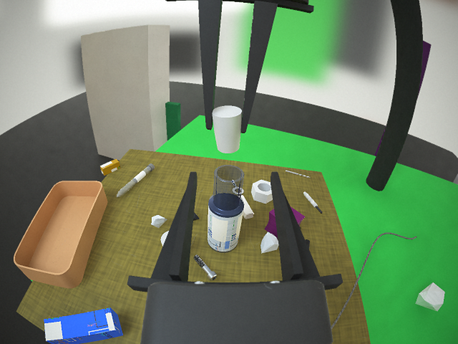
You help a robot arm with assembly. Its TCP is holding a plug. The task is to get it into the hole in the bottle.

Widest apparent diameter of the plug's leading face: 22 px
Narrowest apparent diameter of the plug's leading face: 12 px
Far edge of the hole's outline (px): (229, 166)
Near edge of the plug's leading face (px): (227, 153)
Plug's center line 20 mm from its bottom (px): (227, 130)
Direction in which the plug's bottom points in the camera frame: [0.03, 0.77, 0.63]
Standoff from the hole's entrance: 29.9 mm
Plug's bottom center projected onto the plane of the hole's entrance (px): (226, 170)
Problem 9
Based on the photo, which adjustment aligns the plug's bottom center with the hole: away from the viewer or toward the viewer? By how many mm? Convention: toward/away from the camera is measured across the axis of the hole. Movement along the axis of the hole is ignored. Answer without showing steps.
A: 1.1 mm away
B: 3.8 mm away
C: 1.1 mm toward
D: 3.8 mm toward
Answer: D
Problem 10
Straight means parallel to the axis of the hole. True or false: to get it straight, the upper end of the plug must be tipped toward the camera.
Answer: False
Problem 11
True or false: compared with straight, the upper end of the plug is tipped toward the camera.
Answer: True
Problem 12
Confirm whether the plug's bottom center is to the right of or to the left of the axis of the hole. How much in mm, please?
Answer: 3.6 mm left
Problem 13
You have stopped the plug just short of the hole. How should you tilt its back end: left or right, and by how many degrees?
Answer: Right, 6°
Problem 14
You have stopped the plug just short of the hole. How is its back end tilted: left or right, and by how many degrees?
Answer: Left, 6°
